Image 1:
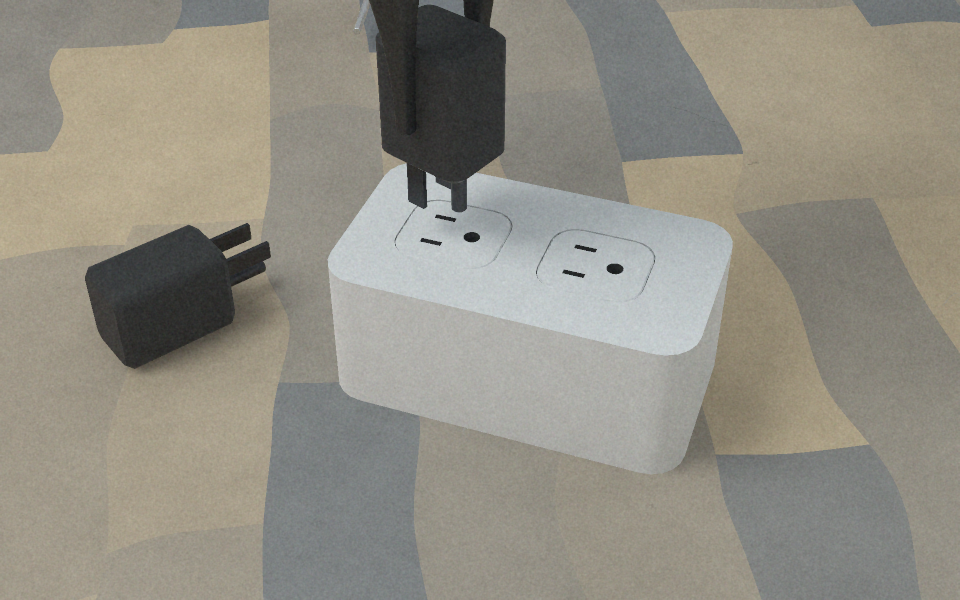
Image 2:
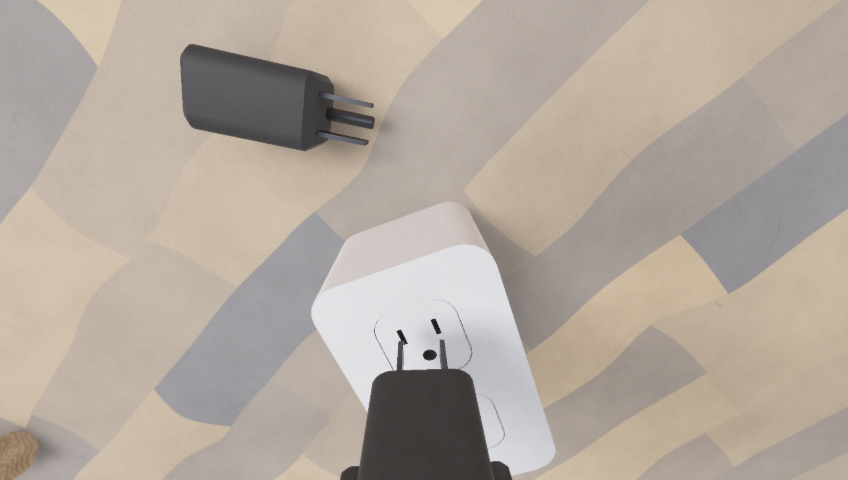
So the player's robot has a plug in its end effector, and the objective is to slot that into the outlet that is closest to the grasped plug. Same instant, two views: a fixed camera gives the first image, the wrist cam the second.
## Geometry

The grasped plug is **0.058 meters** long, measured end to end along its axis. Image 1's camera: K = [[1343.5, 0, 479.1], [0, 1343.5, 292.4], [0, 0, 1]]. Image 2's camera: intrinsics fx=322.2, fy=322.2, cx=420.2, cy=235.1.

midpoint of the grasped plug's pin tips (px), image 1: (444, 201)
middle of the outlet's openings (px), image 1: (453, 233)
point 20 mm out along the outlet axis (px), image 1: (452, 180)
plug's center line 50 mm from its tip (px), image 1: (441, 57)
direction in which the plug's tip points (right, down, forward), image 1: [0.00, 0.76, 0.65]
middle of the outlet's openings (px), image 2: (424, 342)
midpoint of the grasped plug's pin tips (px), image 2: (421, 360)
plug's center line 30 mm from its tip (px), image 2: (424, 454)
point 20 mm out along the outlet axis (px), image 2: (426, 388)
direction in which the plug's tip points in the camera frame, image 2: [-0.02, -0.37, 0.93]
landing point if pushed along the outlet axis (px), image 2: (421, 336)
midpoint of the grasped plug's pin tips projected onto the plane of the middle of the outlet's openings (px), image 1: (444, 231)
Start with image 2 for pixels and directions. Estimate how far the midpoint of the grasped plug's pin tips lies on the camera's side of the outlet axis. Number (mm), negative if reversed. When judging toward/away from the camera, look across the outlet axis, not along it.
+2.8
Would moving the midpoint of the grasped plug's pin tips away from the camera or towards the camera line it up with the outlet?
away
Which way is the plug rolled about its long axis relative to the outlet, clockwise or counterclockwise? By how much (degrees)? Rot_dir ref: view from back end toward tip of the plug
clockwise, 19°
